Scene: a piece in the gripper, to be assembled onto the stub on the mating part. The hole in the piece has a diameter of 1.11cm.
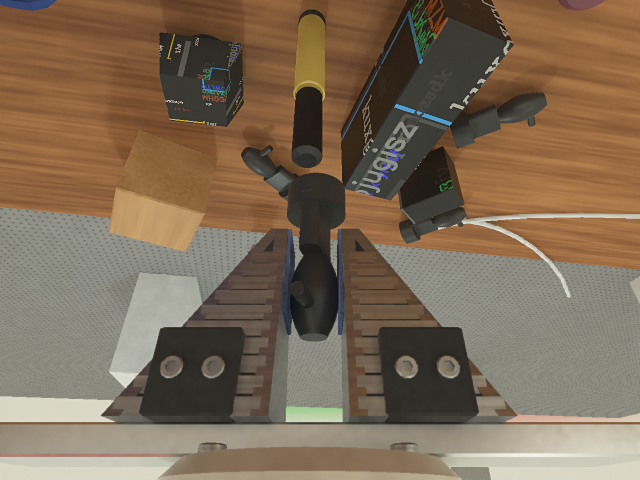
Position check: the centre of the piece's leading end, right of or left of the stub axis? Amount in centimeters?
right, 0.36 cm
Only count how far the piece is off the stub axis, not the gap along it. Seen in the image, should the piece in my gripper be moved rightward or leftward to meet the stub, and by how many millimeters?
Leftward, 3.6 mm
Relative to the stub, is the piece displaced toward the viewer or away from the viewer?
Away from the viewer
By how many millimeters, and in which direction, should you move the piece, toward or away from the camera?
2.4 mm toward the camera
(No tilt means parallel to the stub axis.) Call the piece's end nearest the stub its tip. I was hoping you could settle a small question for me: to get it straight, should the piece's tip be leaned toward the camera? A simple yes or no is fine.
No
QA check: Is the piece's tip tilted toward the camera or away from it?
The tip is tilted 3° toward the camera.
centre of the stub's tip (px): x=306, y=160
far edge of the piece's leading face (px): x=316, y=207
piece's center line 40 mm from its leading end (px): x=314, y=309
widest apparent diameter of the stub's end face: 20 px
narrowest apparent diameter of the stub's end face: 15 px
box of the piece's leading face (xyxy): [288, 172, 344, 207]
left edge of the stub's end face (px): x=296, y=160
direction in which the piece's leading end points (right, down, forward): [0.00, -0.85, 0.53]
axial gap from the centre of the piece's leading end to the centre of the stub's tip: 1.07 cm
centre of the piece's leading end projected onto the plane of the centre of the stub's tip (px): x=317, y=166
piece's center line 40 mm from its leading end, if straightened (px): x=314, y=307
